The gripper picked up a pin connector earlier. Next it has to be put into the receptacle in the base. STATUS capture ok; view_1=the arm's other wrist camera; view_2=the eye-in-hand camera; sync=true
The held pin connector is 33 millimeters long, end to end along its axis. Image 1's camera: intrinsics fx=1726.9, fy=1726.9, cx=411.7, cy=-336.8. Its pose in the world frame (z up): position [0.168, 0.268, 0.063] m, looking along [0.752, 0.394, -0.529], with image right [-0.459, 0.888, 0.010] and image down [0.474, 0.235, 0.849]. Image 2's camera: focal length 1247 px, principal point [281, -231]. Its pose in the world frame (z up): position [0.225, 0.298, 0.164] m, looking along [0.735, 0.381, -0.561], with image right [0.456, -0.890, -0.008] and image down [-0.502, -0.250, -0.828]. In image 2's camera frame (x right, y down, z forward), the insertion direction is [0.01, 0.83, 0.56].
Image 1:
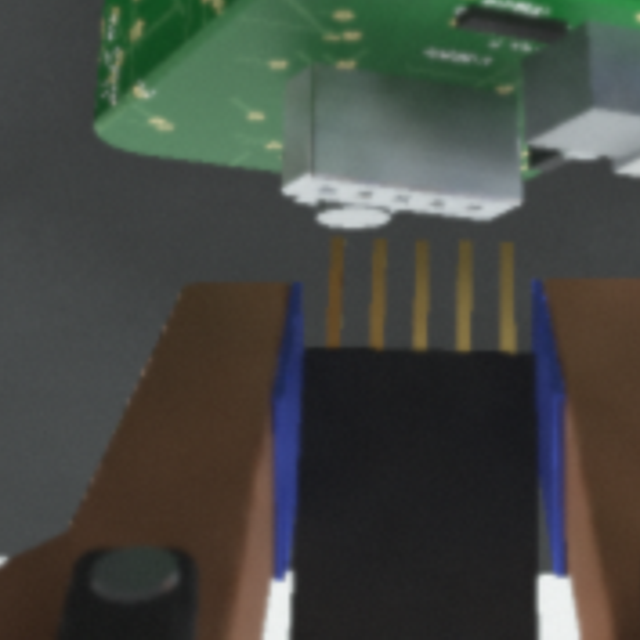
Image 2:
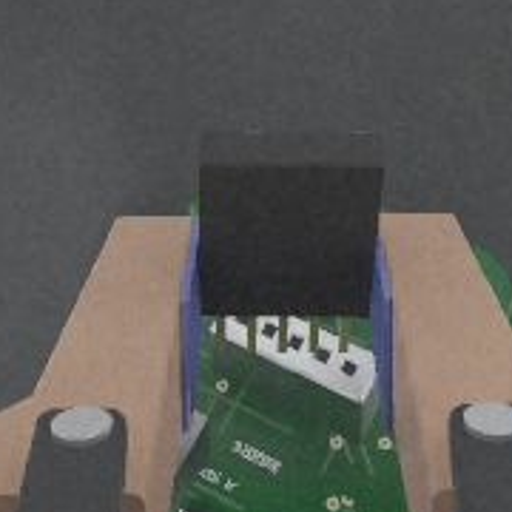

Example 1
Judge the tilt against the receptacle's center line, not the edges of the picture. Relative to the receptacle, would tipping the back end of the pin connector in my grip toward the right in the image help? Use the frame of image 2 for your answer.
No
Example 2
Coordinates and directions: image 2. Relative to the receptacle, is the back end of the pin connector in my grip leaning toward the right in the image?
Yes
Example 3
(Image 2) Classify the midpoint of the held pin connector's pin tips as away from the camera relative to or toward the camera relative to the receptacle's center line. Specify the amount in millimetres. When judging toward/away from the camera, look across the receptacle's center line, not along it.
3.4 mm toward
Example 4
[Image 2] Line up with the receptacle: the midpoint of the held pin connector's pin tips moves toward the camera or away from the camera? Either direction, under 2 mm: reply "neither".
away
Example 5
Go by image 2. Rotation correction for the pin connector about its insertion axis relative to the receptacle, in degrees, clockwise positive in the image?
+28
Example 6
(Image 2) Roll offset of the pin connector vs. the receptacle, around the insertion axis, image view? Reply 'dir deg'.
ccw 28
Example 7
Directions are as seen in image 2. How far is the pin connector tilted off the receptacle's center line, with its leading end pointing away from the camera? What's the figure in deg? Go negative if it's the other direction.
-3
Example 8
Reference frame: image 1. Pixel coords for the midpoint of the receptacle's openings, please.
[403, 199]
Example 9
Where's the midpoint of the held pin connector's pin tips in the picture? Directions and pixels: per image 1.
[422, 240]
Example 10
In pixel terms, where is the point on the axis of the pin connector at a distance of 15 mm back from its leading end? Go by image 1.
[418, 439]
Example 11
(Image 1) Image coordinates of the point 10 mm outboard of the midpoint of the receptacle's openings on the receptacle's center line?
[404, 322]
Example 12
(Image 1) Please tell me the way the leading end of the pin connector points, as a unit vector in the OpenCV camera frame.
[0.03, -0.87, 0.49]
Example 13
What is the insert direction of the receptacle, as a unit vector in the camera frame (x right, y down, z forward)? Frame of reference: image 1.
[-0.01, -0.85, 0.53]
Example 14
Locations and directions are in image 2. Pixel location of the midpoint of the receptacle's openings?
[295, 341]
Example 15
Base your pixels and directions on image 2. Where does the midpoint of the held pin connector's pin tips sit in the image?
[282, 348]
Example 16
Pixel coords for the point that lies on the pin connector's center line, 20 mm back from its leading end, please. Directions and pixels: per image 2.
[287, 233]
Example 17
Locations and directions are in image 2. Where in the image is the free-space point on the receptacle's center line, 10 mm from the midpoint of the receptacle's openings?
[295, 291]
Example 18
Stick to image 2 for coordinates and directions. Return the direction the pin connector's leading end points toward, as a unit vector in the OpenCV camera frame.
[-0.03, 0.85, 0.52]
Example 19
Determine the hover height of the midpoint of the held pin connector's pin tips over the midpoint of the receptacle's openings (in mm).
4.2
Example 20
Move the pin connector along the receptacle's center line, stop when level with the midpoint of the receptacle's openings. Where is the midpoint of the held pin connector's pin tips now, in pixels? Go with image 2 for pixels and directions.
[282, 368]
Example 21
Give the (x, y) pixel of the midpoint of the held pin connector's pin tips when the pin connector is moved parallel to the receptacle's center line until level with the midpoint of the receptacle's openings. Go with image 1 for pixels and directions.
[421, 189]
